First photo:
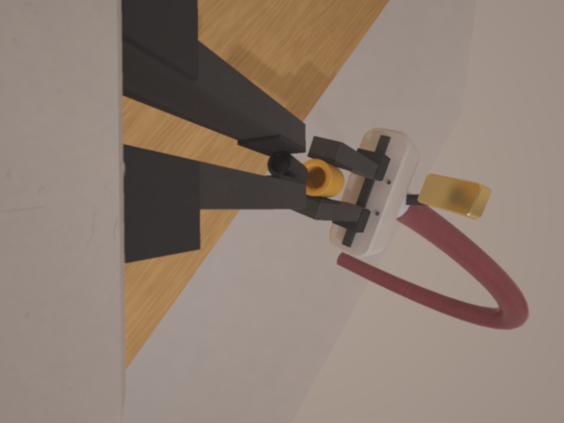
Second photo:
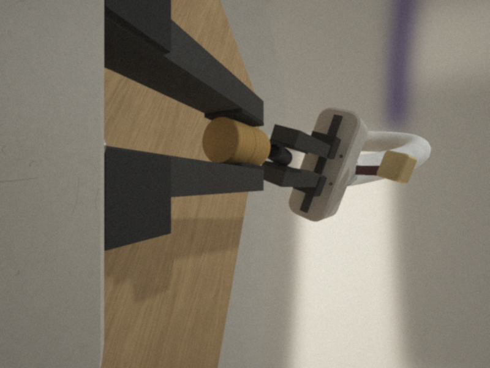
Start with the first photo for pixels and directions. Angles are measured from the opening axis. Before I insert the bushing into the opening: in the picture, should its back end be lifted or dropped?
Dropped
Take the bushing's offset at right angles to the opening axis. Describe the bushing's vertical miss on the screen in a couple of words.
Too far down
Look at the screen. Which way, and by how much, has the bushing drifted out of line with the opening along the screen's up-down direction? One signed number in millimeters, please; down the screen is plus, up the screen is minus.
+1.7 mm
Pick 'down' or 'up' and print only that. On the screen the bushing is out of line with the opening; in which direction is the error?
down
